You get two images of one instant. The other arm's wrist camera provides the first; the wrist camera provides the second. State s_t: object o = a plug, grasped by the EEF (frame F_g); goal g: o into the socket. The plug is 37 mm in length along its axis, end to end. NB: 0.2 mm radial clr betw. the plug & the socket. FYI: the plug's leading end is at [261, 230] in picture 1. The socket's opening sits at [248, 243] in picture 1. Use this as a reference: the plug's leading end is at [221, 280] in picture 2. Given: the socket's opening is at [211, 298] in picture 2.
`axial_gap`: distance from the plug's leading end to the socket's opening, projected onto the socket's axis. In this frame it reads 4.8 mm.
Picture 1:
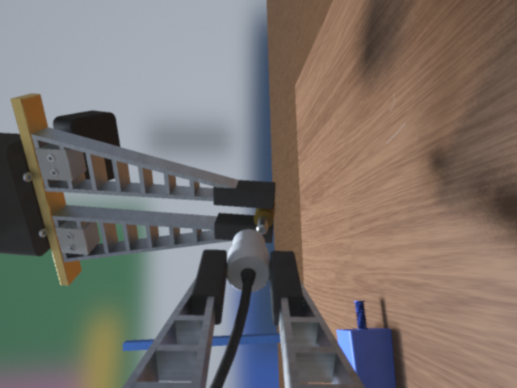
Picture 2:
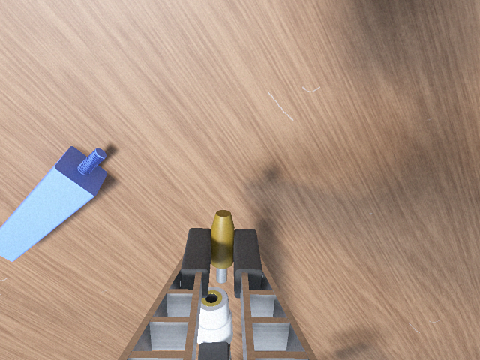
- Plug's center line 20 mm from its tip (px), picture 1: [264, 212]
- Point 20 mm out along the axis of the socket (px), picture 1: [249, 225]
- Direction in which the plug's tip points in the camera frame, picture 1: [-0.09, 0.44, -0.89]
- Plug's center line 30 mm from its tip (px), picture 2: [223, 227]
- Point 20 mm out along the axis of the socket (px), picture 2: [208, 266]
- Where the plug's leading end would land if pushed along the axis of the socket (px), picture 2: [222, 287]
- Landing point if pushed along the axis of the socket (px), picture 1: [262, 234]
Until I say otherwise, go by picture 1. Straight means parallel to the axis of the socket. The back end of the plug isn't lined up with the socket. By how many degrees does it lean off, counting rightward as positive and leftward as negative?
+6.0°
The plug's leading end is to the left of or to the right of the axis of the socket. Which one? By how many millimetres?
Right, 6.5 mm
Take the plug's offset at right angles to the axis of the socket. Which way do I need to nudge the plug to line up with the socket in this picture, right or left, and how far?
Left, 6.5 mm
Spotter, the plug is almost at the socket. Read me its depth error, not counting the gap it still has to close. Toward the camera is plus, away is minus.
+4.6 mm
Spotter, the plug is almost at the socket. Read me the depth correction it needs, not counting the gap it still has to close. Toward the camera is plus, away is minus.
-4.6 mm
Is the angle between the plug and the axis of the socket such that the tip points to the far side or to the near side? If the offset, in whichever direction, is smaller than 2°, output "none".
Far side
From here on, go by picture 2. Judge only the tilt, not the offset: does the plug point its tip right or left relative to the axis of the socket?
Left
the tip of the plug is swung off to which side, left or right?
left
